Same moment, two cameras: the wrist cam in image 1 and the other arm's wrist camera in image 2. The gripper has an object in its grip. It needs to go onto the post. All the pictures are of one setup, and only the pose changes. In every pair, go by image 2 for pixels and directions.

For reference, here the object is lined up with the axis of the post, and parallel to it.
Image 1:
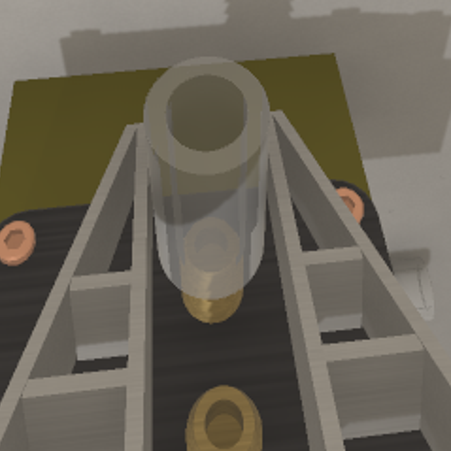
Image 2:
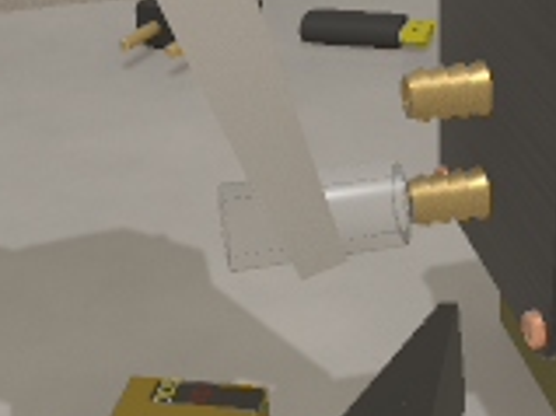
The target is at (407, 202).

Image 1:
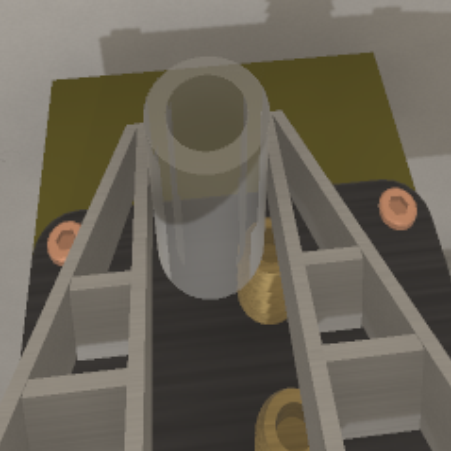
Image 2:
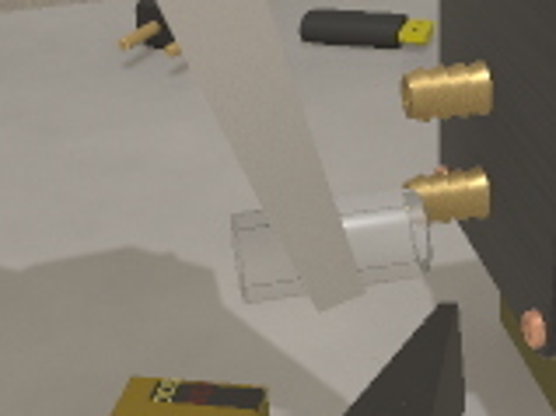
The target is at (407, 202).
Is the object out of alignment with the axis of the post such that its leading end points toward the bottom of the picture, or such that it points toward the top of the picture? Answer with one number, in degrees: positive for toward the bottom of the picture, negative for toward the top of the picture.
0
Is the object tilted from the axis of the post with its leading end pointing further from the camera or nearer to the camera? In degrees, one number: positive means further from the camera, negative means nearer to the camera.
0
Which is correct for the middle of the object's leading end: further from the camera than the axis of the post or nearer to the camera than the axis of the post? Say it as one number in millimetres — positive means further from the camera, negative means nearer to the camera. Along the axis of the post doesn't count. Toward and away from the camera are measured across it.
-6.5
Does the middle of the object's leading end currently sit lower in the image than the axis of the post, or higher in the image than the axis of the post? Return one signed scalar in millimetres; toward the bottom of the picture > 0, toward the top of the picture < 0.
5.3
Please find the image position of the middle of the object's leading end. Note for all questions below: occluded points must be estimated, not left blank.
(419, 232)
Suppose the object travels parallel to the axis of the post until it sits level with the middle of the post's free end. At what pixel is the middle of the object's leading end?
(420, 232)
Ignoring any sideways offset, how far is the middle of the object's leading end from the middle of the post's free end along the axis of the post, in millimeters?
0.1 mm

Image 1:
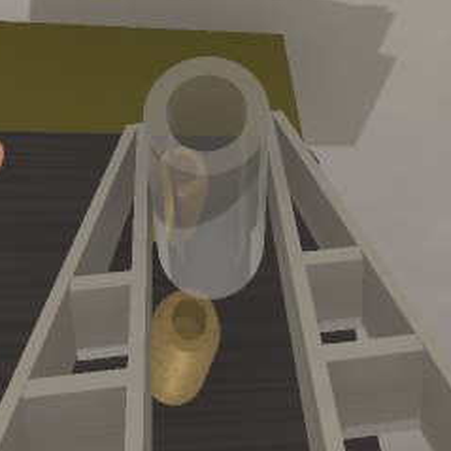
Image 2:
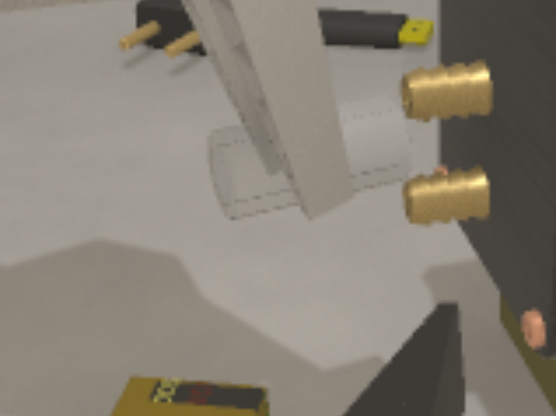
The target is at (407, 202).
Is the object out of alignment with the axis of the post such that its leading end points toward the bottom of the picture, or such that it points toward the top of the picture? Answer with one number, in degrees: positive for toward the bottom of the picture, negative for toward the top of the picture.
-4
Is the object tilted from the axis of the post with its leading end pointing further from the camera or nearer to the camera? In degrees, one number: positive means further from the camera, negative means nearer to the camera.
10
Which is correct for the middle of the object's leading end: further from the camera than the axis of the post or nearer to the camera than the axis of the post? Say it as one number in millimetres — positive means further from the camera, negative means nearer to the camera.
-2.1
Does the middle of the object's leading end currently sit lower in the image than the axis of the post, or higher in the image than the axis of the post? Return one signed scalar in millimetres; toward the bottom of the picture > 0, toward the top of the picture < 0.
-11.2
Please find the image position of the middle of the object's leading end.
(393, 138)
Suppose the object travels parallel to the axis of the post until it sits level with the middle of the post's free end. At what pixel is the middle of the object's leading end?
(402, 137)
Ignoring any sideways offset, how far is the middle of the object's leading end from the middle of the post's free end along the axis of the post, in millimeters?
1.6 mm

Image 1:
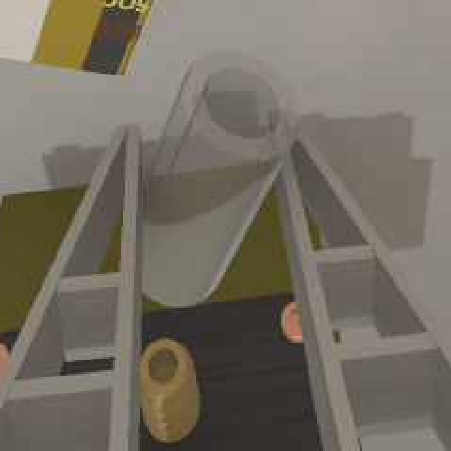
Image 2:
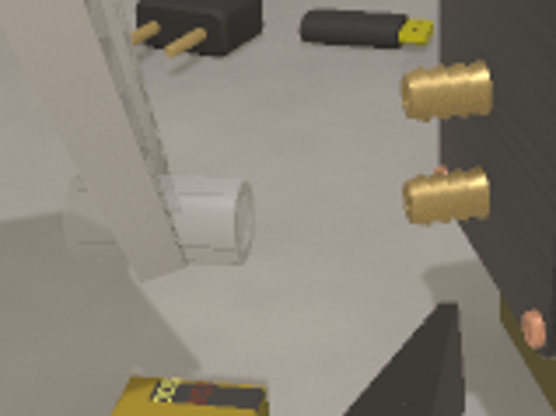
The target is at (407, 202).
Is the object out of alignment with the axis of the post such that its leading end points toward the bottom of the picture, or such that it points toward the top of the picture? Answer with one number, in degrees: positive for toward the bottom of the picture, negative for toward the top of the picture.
10
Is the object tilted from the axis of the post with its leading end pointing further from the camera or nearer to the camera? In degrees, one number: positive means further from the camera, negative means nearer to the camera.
-19
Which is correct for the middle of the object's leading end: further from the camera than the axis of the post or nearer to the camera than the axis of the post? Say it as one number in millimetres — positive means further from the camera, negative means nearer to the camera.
4.7
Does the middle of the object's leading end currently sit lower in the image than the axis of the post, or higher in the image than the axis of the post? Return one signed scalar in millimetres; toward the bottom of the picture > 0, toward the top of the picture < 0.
-0.6
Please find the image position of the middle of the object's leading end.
(244, 221)
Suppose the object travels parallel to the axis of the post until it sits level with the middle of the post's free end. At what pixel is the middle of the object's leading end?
(401, 199)
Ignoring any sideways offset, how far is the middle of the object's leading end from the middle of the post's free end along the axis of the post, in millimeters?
28.0 mm

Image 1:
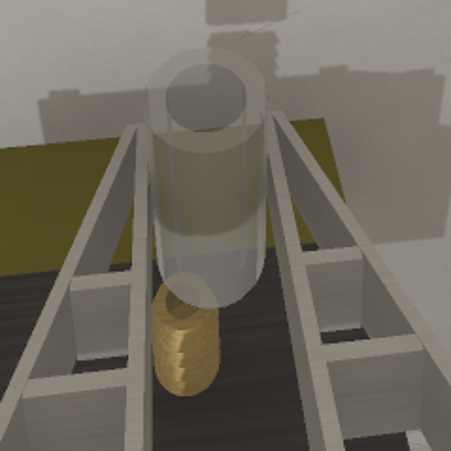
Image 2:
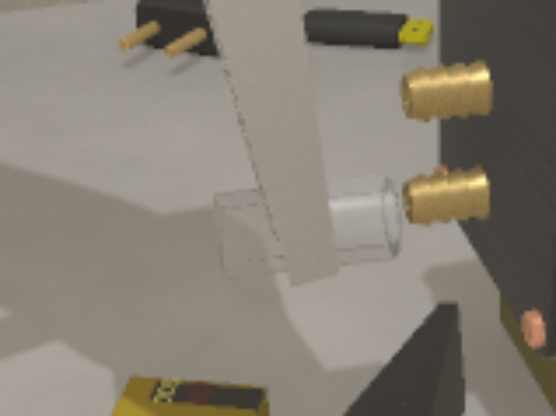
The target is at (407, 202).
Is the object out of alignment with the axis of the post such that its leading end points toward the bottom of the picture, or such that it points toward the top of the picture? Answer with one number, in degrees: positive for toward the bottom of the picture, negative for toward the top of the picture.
2
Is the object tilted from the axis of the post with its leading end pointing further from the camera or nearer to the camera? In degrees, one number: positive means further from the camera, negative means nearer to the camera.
1
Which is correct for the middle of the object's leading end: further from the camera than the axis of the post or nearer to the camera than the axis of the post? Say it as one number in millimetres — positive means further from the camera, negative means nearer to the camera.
6.0
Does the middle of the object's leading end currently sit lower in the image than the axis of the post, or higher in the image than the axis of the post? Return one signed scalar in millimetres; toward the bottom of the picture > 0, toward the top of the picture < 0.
2.2
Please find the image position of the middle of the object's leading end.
(391, 217)
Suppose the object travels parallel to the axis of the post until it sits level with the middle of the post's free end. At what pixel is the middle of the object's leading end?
(402, 215)
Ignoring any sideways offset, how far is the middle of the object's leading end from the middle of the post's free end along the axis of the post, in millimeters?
2.0 mm
